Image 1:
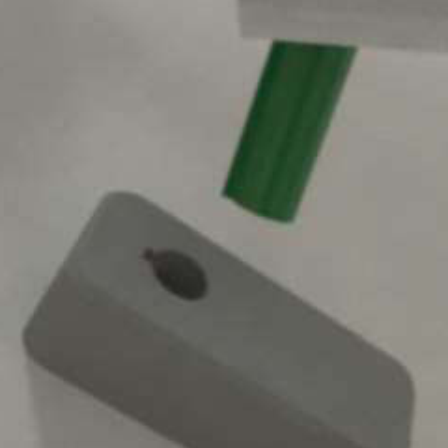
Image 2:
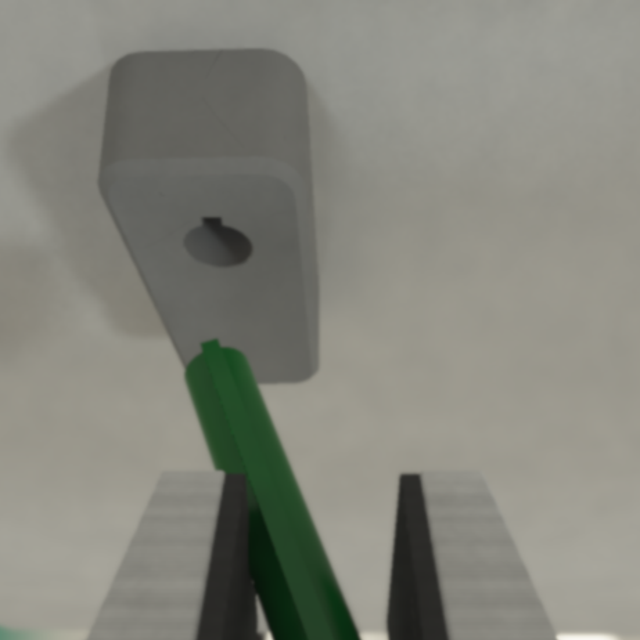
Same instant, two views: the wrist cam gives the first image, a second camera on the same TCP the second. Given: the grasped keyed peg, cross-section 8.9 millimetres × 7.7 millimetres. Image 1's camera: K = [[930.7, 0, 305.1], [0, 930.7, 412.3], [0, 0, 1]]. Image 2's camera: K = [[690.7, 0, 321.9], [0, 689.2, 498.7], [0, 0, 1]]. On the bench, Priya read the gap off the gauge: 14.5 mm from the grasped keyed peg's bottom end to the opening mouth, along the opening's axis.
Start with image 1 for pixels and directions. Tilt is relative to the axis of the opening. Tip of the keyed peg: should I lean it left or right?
Left.

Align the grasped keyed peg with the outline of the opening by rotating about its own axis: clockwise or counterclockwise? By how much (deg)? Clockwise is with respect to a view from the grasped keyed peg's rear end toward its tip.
Counterclockwise, 2°

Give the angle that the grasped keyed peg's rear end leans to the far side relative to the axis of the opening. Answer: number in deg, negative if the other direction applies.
19

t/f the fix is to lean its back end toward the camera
true
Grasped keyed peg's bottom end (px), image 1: (262, 209)
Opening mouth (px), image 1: (181, 274)
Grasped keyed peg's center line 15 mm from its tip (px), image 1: (308, 80)
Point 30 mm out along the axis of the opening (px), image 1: (316, 90)
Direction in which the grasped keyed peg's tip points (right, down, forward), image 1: [-0.35, 0.85, 0.40]
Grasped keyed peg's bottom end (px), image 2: (216, 371)
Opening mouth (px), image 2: (218, 247)
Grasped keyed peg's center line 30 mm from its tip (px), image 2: (300, 596)
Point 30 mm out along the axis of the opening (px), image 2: (206, 492)
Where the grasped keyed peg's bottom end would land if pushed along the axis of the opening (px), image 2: (222, 263)
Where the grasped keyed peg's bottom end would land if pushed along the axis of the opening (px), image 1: (202, 288)
